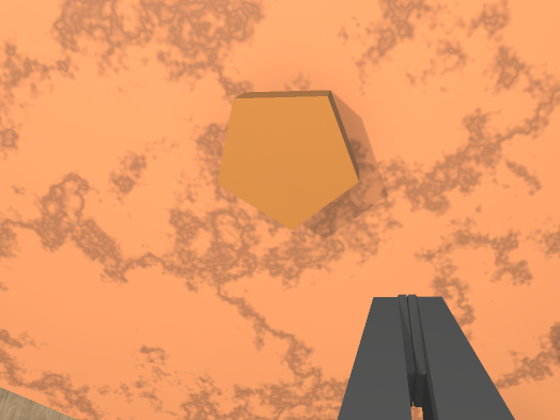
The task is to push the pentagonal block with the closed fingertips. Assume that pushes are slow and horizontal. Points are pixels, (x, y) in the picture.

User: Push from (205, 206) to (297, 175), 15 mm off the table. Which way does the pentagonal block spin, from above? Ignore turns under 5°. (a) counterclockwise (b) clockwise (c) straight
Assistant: a
